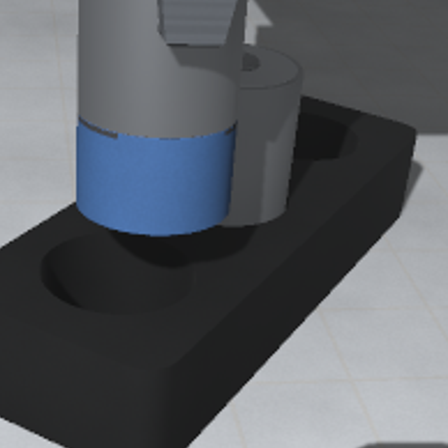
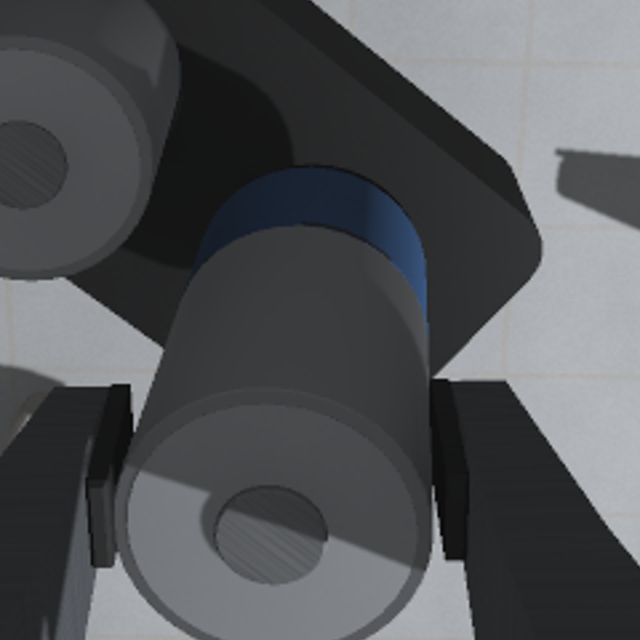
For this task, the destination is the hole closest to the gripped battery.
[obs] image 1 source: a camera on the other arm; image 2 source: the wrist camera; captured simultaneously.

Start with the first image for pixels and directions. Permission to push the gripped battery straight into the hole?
No. Tilt the gripped battery's back end 4.3° towards the camera, pivoting on its tip. Shift the gripped battery 6.7 mm left and 1.2 mm towards the camera. Then push it straight in.
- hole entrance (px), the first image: (118, 270)
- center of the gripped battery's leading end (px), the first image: (153, 204)
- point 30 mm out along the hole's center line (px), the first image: (124, 147)
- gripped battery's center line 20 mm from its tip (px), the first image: (157, 115)
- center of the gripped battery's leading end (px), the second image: (311, 272)
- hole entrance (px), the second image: (312, 266)
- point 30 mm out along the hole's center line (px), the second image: (314, 359)
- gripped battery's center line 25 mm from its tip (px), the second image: (298, 357)
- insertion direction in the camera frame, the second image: [-0.01, -0.33, 0.94]
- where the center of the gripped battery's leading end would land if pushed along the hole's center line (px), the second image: (311, 226)
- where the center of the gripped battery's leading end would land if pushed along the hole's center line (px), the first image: (148, 269)
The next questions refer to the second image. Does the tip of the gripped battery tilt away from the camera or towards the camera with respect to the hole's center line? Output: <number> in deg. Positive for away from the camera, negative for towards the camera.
-0.1
